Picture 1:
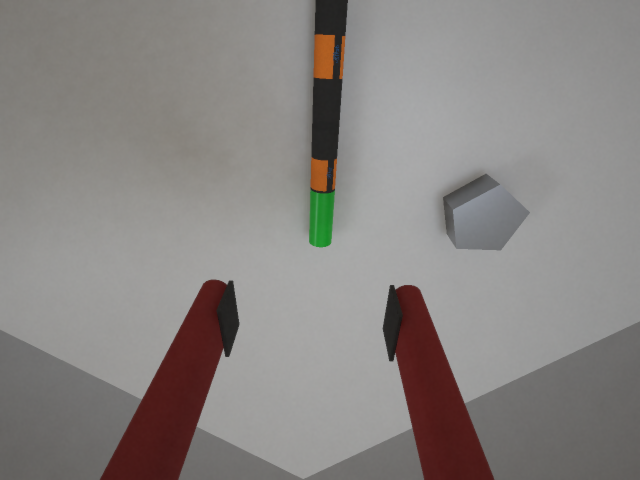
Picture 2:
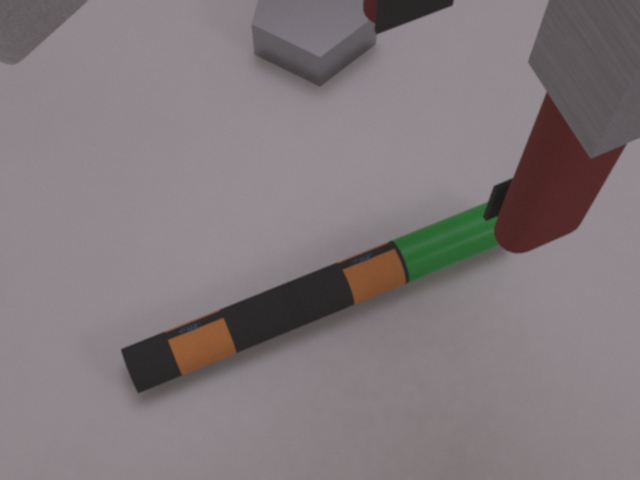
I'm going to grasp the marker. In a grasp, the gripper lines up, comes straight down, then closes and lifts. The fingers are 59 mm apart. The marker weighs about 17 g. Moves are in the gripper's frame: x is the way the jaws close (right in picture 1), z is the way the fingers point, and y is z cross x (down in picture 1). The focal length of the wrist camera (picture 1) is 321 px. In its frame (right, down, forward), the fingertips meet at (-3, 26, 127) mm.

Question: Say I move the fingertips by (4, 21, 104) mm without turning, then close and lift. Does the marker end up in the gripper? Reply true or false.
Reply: true

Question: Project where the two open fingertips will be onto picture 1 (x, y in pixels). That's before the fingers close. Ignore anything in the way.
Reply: (280, 225) and (364, 228)
